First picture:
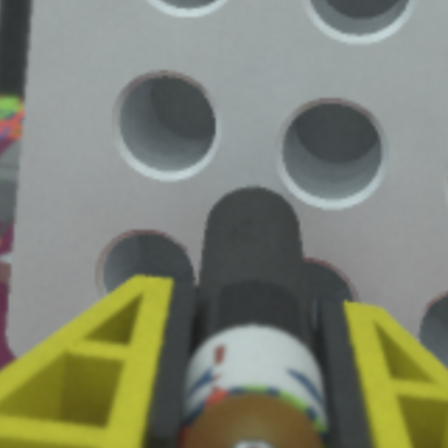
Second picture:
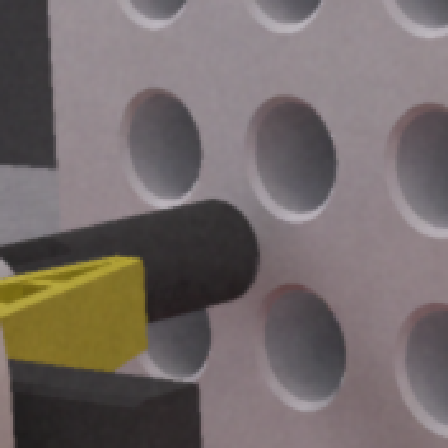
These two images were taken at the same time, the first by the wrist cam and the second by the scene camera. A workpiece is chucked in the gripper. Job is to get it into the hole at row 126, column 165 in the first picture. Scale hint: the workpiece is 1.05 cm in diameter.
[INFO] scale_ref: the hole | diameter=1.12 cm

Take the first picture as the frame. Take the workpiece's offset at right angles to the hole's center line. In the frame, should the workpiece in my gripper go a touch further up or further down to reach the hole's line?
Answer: up
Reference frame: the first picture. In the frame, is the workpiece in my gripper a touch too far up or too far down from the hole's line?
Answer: down
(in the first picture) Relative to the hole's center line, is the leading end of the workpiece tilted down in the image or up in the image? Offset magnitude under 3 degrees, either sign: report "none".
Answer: none
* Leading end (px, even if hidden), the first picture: (252, 230)
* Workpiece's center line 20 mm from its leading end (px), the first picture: (252, 306)
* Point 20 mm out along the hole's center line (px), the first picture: (119, 173)
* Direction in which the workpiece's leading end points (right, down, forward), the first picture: [0.00, -0.26, 0.97]
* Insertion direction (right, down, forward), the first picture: [0.13, -0.24, 0.96]
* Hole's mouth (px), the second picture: (159, 148)
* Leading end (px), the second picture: (220, 249)
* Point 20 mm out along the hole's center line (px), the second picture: (13, 171)
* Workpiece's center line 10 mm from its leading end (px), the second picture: (157, 265)
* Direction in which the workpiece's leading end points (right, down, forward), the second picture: [0.68, -0.07, 0.73]
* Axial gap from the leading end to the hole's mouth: 3.3 mm
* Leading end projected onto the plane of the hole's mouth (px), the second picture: (243, 245)
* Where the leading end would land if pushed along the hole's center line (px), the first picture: (256, 221)
